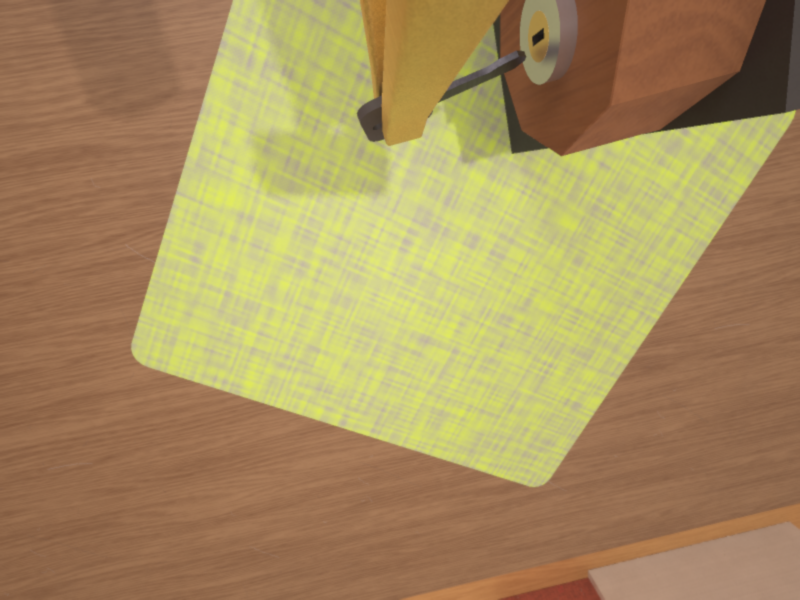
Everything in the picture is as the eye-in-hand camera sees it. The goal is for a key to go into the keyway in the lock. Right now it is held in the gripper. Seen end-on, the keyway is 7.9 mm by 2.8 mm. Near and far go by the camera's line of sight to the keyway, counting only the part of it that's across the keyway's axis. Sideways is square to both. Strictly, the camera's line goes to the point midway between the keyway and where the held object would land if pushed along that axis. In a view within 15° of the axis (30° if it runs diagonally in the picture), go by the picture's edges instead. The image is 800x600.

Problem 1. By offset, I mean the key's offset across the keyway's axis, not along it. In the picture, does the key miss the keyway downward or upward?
It misses downward in the picture.
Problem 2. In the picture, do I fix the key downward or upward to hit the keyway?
Fix it upward in the picture.
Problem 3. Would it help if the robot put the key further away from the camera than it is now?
No
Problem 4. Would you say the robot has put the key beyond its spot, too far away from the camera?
Yes
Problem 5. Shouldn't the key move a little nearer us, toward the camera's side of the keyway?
Yes
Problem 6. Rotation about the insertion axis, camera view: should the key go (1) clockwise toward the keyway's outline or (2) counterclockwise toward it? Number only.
1
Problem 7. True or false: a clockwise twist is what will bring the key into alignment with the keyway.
True
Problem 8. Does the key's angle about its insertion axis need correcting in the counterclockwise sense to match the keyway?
No.
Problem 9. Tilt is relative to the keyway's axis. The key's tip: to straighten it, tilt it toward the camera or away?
Away, by 5°.
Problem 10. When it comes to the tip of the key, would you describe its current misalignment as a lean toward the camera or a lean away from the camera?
Toward
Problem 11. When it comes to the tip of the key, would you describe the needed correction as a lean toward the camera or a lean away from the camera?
Away
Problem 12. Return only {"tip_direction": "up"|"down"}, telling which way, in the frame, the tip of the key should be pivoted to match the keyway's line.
{"tip_direction": "down"}
